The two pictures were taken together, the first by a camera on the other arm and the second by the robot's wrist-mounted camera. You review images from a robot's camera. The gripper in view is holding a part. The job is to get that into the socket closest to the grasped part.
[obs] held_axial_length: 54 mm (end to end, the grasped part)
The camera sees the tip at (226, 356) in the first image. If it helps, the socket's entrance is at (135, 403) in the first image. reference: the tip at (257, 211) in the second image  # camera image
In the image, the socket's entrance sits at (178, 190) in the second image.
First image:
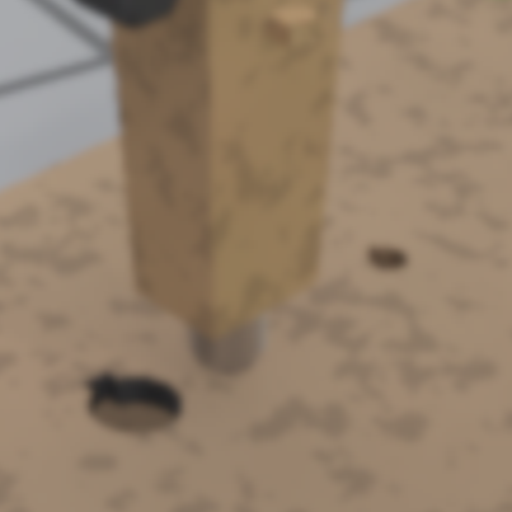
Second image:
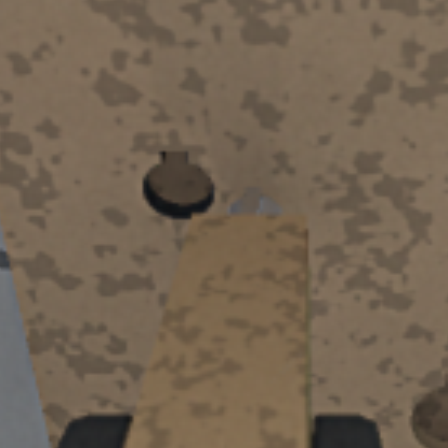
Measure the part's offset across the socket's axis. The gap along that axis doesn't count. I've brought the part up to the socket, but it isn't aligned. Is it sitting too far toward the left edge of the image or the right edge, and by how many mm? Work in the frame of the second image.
The right edge, 9.4 mm
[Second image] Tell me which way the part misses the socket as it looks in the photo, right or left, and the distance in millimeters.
Right, 9.4 millimeters
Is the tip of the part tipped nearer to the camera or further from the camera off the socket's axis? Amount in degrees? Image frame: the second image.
nearer, 1 deg
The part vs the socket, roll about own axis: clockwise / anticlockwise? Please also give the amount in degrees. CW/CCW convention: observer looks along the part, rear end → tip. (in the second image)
clockwise, 1 deg
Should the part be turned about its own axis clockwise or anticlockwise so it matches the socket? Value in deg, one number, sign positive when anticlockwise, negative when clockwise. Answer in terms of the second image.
1
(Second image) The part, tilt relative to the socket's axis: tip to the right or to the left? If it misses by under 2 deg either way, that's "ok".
ok
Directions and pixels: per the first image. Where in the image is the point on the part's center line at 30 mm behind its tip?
(226, 58)
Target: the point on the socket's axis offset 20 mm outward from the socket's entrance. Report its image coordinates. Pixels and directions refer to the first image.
(131, 205)
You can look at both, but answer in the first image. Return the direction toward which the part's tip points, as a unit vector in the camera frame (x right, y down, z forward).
[0.05, 0.93, 0.37]
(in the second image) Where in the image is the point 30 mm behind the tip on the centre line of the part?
(235, 382)
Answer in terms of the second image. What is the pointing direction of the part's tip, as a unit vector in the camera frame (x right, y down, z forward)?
[0.02, -0.67, 0.74]
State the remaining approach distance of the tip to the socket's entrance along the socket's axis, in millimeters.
1.6 mm
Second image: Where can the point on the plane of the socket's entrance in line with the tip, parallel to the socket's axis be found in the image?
(257, 204)
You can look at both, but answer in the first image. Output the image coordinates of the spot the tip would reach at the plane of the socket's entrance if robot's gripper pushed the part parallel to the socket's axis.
(226, 371)
